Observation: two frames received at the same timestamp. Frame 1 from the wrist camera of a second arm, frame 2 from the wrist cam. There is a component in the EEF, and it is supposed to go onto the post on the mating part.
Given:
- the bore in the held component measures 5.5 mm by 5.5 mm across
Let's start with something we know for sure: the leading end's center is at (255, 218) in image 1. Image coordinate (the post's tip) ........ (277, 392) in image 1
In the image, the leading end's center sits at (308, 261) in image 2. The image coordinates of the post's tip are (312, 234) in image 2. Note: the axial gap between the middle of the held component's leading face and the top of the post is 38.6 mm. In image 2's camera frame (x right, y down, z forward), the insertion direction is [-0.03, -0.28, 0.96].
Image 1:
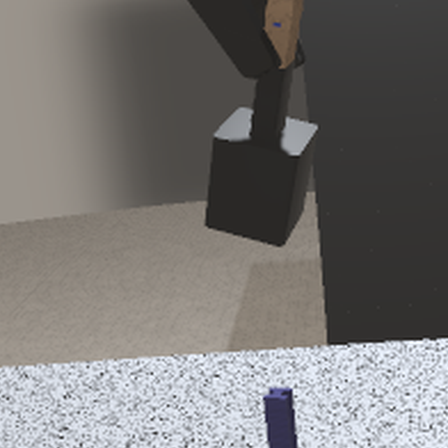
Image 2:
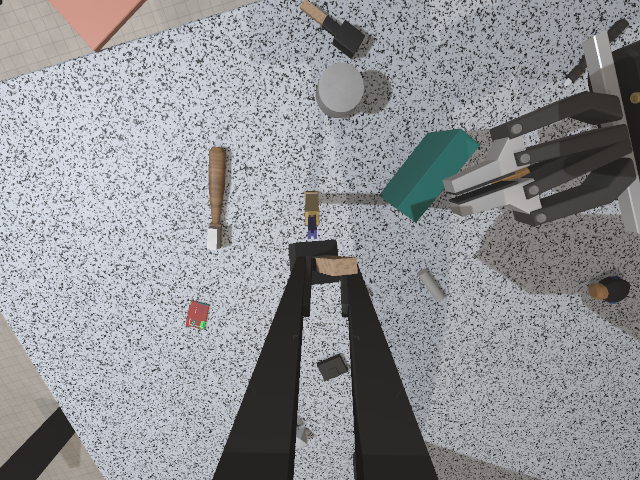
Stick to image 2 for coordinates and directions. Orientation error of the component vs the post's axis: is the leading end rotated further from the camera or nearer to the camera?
further
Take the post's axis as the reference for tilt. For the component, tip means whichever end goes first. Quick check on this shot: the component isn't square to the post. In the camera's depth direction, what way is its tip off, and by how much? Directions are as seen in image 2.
Away from the camera, 18°
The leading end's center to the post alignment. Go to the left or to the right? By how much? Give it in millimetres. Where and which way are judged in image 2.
right, 2.2 mm
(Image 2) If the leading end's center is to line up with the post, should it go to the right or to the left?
right
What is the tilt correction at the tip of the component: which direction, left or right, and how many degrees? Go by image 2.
Right, 11°
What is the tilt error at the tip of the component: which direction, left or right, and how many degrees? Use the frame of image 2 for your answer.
Left, 11°
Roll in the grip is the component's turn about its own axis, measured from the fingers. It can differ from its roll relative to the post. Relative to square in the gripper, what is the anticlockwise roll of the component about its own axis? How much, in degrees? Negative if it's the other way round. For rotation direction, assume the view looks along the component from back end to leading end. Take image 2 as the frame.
5
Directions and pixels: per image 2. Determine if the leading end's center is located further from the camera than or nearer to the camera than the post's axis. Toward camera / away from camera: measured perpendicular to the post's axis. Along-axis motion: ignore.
further
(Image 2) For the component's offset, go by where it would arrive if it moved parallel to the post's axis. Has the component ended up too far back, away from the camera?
Yes
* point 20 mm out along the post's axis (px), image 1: (268, 307)
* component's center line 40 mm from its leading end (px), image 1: (281, 33)
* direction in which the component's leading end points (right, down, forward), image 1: [-0.11, 0.75, 0.66]
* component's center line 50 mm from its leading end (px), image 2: (339, 265)
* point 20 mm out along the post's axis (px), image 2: (312, 245)
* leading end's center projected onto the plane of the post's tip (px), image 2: (308, 237)
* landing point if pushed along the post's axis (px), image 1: (273, 387)
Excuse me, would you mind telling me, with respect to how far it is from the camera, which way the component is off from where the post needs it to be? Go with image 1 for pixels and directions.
Too far from the camera
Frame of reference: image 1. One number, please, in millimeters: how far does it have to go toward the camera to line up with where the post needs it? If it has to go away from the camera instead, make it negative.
+2.8 mm
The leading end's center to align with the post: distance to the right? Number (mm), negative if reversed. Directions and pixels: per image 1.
0.9
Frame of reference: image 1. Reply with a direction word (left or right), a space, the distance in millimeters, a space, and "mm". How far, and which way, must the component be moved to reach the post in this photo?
right 0.9 mm
